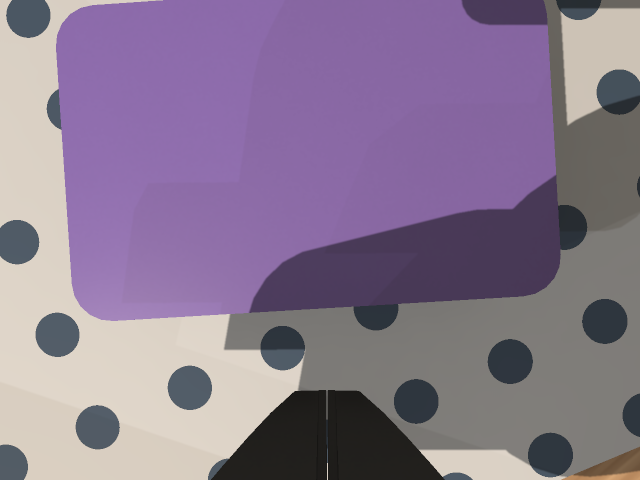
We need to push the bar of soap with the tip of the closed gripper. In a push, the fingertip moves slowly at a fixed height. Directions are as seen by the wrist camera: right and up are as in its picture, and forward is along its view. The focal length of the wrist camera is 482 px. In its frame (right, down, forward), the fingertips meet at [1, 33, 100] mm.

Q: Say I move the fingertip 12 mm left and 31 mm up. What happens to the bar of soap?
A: It slides, and turns clockwise by about 10° (seen from above).
